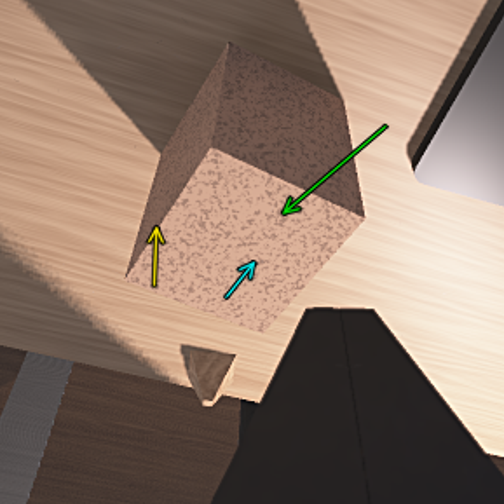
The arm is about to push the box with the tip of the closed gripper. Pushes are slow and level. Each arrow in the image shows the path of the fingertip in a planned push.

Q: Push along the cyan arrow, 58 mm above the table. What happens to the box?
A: It slides, and turns counterclockwise by about 20° (seen from above).

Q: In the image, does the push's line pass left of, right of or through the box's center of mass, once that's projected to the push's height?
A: Right of it

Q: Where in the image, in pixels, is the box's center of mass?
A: (245, 181)

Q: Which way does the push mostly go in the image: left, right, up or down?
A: up

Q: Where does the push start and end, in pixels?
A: From (226, 296) to (253, 263)
